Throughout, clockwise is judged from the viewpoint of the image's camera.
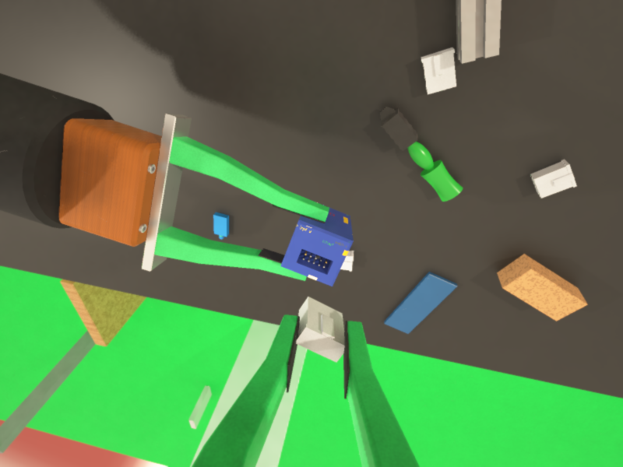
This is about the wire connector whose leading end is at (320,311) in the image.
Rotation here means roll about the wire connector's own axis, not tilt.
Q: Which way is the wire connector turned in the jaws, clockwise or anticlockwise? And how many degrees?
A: Clockwise, 27°
